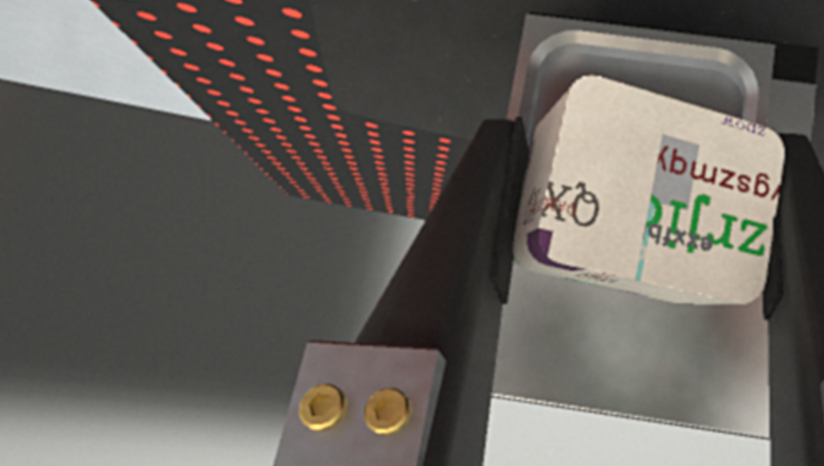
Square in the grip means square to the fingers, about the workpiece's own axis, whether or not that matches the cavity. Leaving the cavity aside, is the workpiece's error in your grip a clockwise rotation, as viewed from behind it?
Yes
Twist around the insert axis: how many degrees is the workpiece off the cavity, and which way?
2.7°, clockwise
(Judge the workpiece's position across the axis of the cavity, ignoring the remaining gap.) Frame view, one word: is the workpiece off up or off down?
down
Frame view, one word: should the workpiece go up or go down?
up
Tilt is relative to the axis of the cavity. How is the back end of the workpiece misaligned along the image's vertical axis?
Tilted down
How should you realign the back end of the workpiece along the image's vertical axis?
Tilt it up
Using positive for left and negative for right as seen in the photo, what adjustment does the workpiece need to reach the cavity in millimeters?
-3.2 mm
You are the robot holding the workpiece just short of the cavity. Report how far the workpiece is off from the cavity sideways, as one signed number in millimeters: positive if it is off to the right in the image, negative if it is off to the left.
-3.2 mm
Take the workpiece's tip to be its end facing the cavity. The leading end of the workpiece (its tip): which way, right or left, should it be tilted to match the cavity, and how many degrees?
Right, 19.0°
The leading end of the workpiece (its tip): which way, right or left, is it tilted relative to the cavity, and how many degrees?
Left, 19.0°
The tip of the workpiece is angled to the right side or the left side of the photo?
It is angled to the left side.
